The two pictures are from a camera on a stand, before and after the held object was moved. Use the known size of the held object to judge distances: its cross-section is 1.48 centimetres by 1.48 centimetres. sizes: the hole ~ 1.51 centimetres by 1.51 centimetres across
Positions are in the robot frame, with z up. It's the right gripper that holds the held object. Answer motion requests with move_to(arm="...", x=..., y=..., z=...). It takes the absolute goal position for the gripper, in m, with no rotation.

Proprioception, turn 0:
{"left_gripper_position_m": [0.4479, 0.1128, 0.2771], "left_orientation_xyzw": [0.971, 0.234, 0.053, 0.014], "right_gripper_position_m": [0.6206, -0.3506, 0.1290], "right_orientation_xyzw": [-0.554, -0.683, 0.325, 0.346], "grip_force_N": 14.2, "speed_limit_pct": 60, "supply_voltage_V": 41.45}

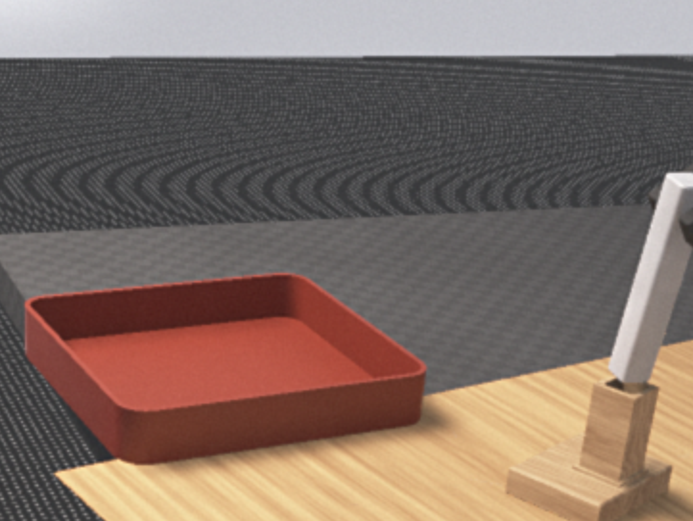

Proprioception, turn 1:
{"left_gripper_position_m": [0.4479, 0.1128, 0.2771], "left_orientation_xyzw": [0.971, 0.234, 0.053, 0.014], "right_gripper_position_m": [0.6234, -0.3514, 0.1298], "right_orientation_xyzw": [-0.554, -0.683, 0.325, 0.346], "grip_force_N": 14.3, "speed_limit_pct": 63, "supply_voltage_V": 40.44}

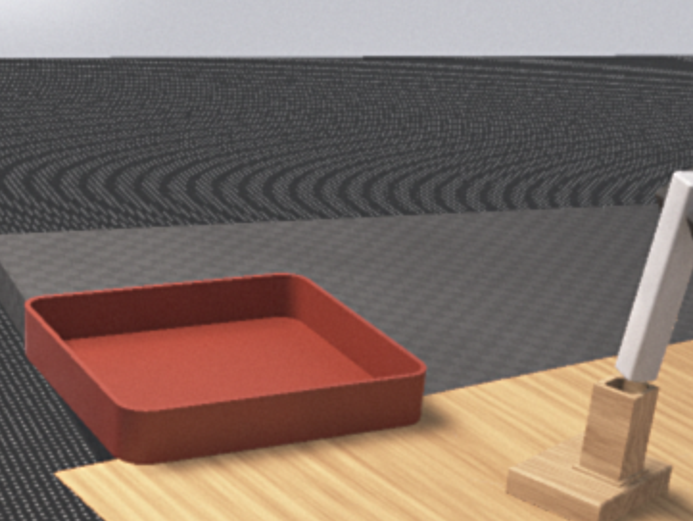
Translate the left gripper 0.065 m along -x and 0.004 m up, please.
move_to(arm="left", x=0.3829, y=0.1128, z=0.2811)
